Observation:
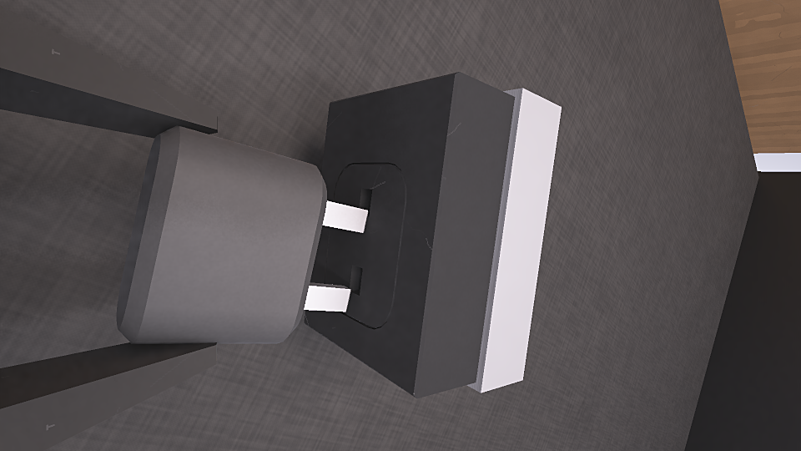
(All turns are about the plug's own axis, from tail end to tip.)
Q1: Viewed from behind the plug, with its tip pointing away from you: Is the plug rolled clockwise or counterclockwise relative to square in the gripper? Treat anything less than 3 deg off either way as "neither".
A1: Clockwise
